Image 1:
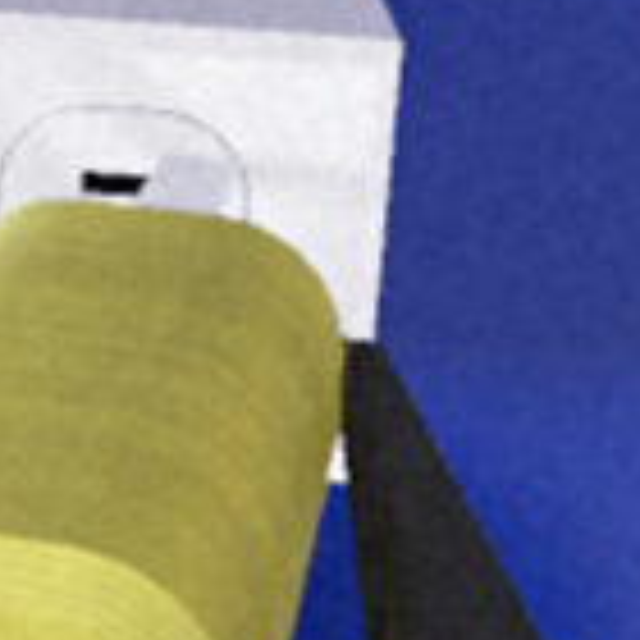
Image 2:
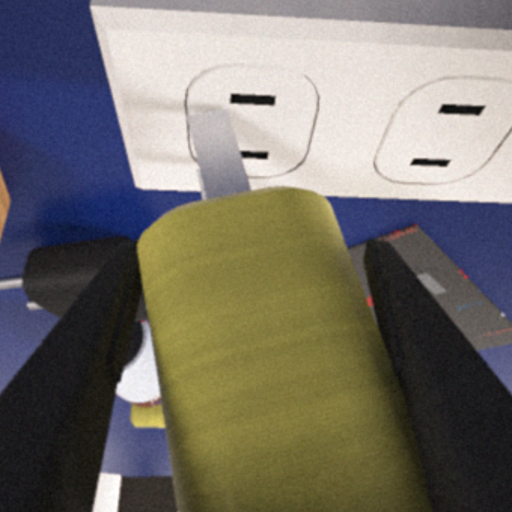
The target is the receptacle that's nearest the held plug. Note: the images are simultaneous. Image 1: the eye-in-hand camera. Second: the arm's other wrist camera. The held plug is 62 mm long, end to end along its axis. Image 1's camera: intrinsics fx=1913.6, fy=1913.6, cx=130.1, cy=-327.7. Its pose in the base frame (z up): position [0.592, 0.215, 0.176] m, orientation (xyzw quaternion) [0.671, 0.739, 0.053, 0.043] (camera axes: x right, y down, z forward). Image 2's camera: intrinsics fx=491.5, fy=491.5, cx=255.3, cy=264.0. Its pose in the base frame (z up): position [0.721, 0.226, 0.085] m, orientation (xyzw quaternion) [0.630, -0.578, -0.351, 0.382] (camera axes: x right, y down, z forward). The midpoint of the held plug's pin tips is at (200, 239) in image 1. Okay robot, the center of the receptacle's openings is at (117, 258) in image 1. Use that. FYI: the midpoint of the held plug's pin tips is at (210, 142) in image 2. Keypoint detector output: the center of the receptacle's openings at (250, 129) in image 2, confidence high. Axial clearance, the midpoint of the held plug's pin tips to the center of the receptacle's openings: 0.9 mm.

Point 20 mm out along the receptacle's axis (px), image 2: (249, 234)

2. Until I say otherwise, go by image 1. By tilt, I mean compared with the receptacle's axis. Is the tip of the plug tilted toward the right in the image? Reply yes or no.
yes

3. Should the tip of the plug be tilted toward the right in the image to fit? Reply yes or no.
no
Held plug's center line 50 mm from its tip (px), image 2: (292, 453)
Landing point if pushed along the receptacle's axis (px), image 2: (210, 138)
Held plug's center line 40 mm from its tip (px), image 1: (70, 517)
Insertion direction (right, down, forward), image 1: [-0.01, -0.14, 0.99]
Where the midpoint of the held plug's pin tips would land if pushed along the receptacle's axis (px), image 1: (200, 234)

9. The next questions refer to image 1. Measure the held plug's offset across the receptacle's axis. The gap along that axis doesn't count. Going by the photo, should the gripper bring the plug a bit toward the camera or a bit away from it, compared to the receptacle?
A bit away from the camera, 1.7 mm.
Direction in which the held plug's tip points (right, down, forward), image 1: [0.23, -0.14, 0.96]
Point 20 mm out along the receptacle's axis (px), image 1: (117, 382)

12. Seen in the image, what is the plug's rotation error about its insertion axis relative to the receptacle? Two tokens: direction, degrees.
anticlockwise 4
